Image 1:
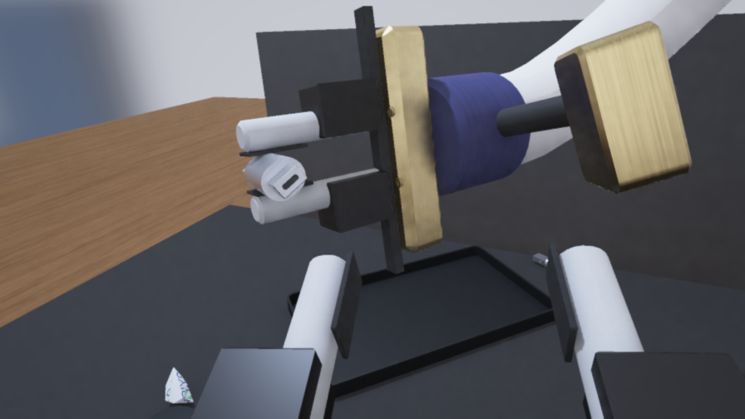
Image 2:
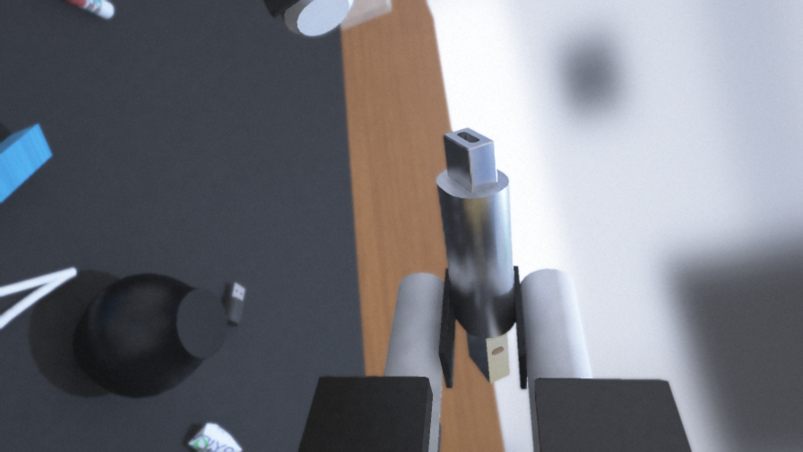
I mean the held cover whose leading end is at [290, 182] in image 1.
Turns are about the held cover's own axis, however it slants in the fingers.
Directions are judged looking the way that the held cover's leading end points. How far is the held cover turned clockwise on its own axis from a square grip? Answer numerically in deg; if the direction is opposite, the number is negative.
31.4
